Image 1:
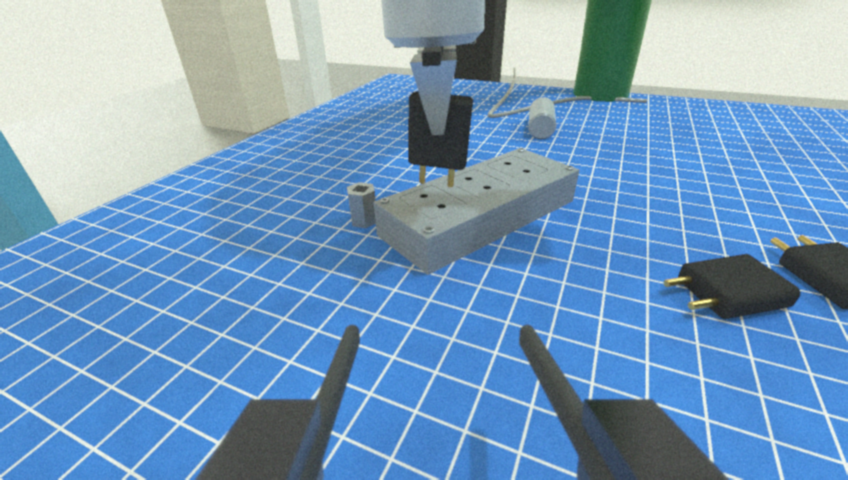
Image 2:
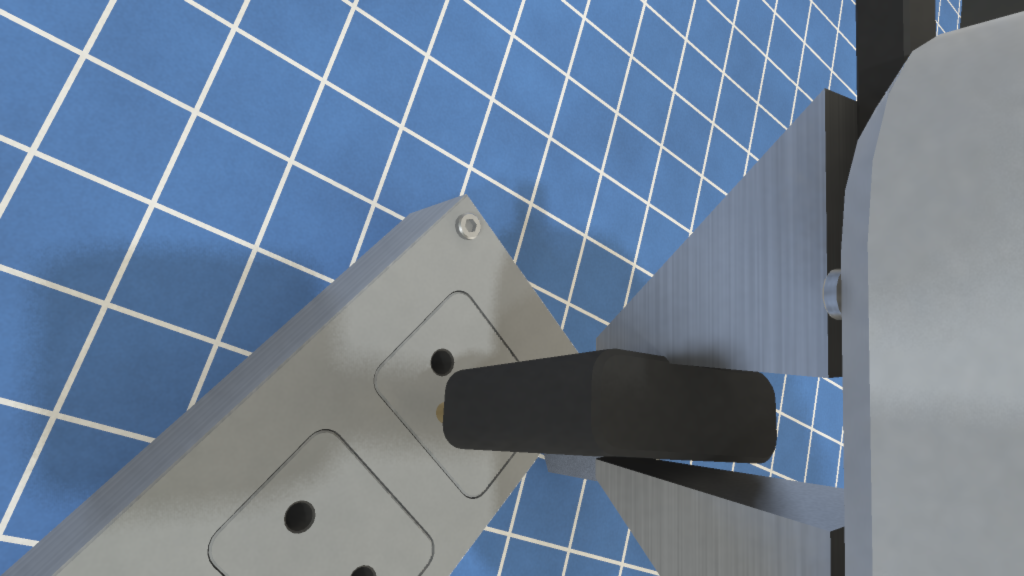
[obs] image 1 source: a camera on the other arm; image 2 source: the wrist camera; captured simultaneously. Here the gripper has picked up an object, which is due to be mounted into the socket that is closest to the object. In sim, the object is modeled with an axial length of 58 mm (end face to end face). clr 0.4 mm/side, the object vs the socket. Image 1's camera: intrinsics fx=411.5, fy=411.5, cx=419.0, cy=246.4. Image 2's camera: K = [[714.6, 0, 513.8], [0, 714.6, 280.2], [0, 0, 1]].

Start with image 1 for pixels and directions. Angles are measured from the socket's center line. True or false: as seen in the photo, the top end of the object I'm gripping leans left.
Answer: False

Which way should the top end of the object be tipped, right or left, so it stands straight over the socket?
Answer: It should be tipped left.

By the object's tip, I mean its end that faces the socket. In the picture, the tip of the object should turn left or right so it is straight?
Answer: right

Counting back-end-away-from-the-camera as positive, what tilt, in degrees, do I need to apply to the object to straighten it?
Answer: 5 degrees

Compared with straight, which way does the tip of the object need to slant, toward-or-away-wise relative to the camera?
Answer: Toward the camera

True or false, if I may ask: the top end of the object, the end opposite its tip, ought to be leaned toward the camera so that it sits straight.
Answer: False

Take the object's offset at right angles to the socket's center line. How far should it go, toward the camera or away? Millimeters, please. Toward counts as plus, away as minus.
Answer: +4.1 mm

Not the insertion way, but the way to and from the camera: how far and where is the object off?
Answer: 4.1 mm too far from the camera

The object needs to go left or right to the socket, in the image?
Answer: Left

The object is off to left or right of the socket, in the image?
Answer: Right

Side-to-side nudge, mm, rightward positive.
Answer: -2.6 mm

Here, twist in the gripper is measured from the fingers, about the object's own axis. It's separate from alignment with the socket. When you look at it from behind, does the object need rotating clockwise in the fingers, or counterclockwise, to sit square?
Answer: counterclockwise

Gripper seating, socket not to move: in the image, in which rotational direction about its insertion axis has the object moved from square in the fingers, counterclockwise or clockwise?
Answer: Clockwise

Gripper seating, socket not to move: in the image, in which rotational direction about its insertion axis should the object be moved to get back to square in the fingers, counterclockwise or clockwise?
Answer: Counterclockwise

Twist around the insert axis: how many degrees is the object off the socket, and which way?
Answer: 40°, counterclockwise

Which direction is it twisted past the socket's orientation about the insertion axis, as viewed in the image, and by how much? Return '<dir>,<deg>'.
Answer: counterclockwise,40

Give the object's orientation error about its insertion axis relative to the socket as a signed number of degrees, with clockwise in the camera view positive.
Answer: -40°
